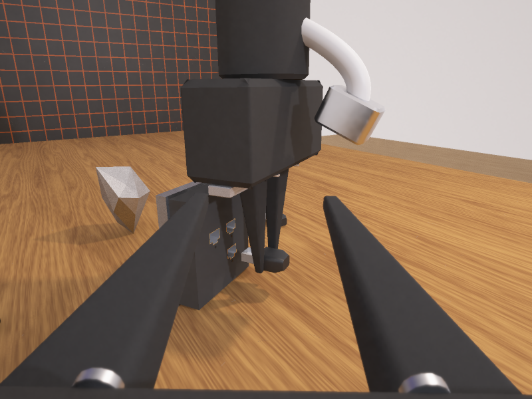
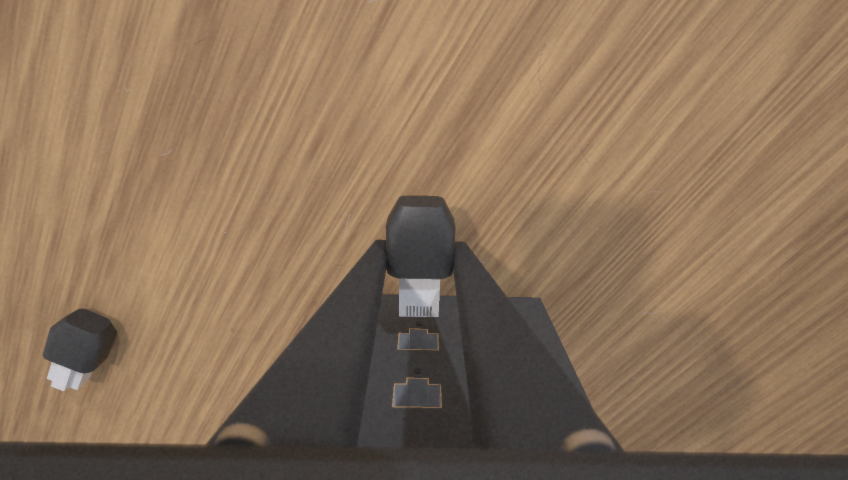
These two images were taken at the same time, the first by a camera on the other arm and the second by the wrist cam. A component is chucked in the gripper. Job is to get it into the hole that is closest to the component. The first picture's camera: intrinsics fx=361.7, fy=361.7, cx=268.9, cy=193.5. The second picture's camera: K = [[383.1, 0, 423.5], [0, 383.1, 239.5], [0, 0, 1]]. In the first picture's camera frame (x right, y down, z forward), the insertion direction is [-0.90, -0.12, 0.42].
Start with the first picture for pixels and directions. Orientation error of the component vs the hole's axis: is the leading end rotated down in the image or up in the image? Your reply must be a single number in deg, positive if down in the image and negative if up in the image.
0.0
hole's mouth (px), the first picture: (231, 250)
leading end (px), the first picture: (244, 253)
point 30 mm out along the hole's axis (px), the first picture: (265, 258)
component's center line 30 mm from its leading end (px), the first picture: (279, 261)
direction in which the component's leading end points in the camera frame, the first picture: [-0.90, -0.12, 0.42]
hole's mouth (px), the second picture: (418, 341)
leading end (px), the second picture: (418, 310)
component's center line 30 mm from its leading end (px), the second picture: (420, 219)
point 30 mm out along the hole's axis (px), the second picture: (420, 258)
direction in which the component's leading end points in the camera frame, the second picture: [-0.02, 0.90, 0.44]
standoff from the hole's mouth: 12 mm
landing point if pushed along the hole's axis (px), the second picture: (418, 340)
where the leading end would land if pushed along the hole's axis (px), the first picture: (231, 251)
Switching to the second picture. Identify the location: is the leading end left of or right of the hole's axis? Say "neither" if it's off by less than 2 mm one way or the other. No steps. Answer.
neither
